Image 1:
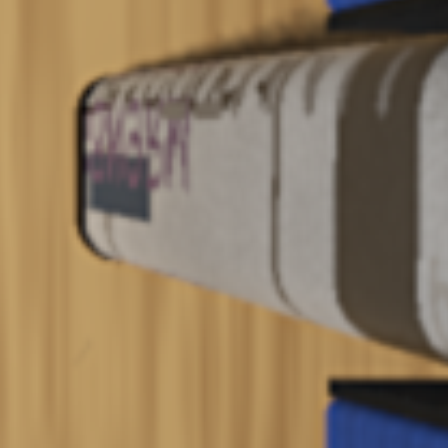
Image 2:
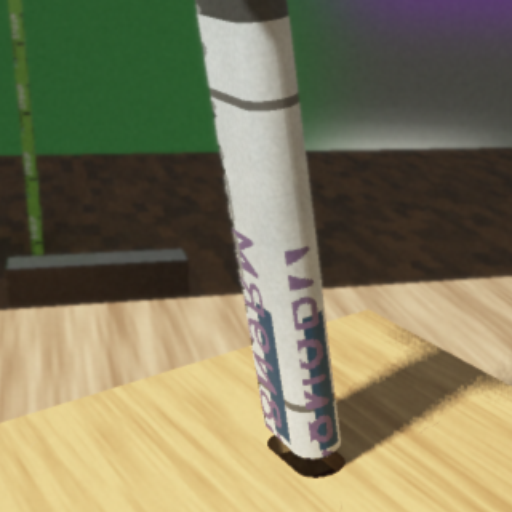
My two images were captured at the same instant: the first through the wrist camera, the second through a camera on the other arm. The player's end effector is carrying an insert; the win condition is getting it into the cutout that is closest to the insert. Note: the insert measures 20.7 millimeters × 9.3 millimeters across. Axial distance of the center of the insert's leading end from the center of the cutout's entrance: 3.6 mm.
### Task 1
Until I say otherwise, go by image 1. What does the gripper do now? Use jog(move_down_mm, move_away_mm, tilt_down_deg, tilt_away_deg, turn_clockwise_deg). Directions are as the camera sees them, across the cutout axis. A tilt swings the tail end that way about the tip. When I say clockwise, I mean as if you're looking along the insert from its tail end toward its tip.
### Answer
jog(0.1, 0.1, -2, 2, -1)
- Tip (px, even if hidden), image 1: [125, 165]
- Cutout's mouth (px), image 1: [118, 167]
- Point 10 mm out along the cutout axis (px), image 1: [143, 165]
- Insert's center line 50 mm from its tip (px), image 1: [269, 180]
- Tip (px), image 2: [302, 436]
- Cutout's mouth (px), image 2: [305, 452]
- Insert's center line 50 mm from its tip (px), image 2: [266, 187]
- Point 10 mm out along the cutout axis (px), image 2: [299, 406]
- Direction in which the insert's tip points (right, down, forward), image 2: [0.07, 0.89, 0.46]
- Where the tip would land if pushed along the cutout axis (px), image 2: [304, 452]
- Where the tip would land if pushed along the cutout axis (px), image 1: [116, 166]
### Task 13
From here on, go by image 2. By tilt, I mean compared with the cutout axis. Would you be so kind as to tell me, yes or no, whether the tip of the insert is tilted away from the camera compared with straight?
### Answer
Yes
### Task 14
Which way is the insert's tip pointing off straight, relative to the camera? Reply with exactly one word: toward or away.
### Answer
away
